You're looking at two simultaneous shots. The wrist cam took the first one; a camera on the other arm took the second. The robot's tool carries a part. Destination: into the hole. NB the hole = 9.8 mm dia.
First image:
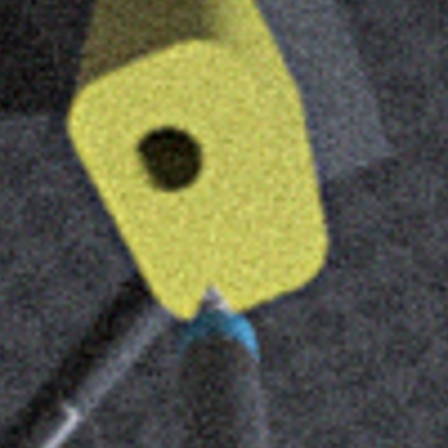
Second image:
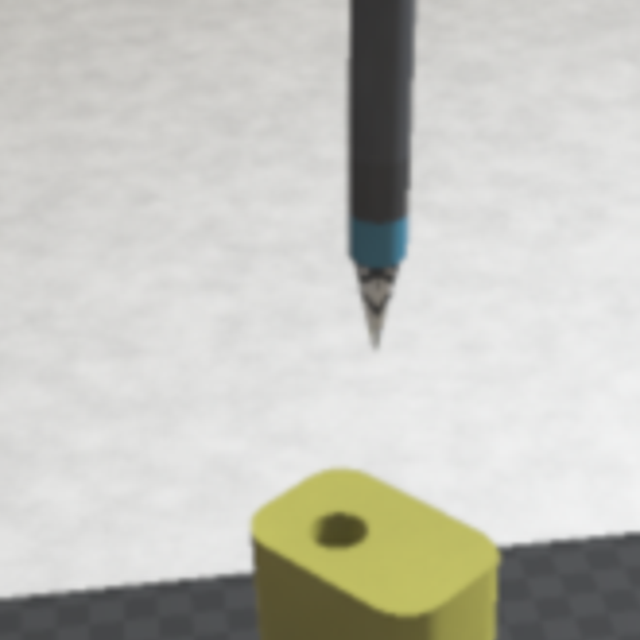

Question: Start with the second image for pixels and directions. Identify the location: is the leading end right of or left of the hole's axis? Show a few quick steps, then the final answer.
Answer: Leading end at (375, 349), hole at (338, 530)
Gap along the axis ≈ 33.6 mm
Pushed straight in, it lands at (378, 535)
Its miss has a component of 40.2 px right
Scale that way ≈ 6.22 px/mm
Offset = 40.2 / 6.22 = 6.5 mm
=> Right

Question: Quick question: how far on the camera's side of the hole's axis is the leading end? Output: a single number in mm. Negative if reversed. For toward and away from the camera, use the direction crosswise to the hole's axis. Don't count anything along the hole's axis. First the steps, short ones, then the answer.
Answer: The second image: leading end at (375, 349), hole at (338, 530)
The first image: leading end at (210, 287), hole at (168, 159)
Let g be the gap along the axis, d the offset away from the second image's camera, and s the offset to the right in the second image
s ≈ 6.5 mm
In the second image it looks 25.8 mm out along the axis: 0.8 g + 0.6 d - 0.01 s = 25.8
In the first image it looks 14.8 mm out along the axis: 0.34 g - 0.89 d + 0.3 s = 14.8
Solving: g = 33.5 mm, d = -1.6 mm
=> +1.6

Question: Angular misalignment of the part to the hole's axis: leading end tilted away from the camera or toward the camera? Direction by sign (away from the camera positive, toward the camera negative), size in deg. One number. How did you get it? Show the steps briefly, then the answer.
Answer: If it were straight, the part would be seen about 60° from end-on
It's seen about 60° from end-on
Its tail end leans 60 - 60 = 0°
=> 0
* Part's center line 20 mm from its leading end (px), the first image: (218, 365)
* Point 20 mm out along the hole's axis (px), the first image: (165, 213)
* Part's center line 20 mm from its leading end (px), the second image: (378, 217)
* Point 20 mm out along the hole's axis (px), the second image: (334, 424)
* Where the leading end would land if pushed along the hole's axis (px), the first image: (208, 186)

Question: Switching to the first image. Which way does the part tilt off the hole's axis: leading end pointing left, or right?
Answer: Left

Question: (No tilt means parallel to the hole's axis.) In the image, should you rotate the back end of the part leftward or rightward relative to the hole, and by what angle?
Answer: Leftward, 2°

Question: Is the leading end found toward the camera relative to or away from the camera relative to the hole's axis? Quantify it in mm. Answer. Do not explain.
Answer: 3.8 mm away

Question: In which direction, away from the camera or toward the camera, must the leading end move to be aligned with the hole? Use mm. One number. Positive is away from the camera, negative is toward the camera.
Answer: -3.8
